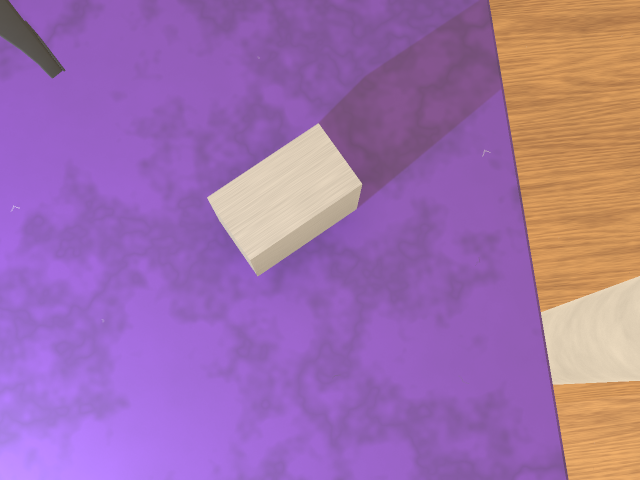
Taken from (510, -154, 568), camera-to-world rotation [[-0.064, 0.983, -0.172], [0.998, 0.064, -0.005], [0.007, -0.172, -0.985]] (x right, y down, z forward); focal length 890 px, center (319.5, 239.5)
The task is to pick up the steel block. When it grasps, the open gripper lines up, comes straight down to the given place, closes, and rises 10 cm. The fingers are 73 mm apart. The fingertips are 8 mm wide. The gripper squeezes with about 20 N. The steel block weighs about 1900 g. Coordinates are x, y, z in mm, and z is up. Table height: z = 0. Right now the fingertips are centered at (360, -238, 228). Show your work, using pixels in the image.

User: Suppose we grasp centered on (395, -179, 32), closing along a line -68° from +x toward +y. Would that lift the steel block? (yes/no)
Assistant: Open fingertips: (228, 222) and (341, 185)
Their height above the table: 32 mm
Way in: a finger hits the steel block at (223, 216).
Answer: no
